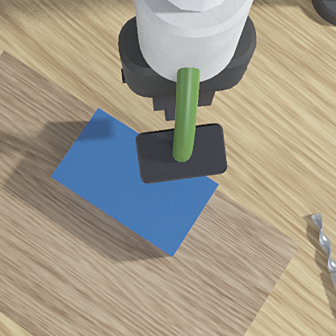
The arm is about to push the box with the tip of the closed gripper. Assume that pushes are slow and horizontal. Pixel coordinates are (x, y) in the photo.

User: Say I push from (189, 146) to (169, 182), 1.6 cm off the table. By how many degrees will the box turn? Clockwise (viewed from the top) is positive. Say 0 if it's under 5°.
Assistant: 19
